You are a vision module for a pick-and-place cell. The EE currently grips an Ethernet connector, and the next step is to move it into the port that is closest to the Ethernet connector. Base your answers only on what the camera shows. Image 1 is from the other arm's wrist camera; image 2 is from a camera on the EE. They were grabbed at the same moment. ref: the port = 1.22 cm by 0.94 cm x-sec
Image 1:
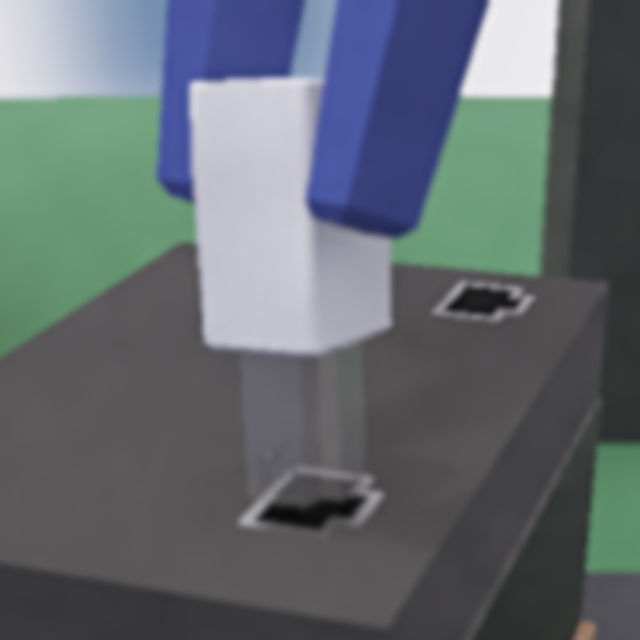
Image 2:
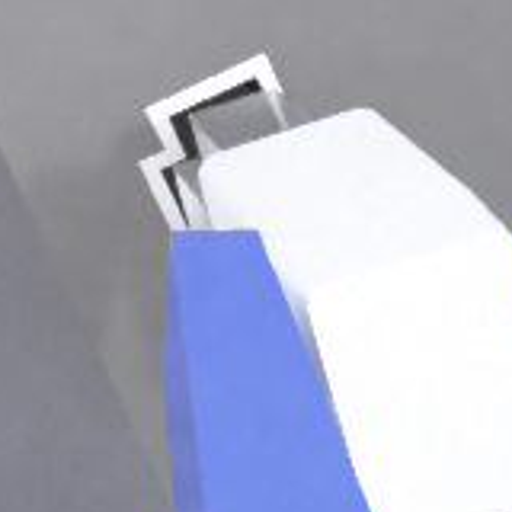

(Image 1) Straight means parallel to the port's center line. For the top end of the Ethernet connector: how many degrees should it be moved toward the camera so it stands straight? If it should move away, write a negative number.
+9.3°

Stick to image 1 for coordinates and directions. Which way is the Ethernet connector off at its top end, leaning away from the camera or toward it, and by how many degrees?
Away from the camera, 9.3°

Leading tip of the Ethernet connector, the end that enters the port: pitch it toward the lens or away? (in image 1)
Away
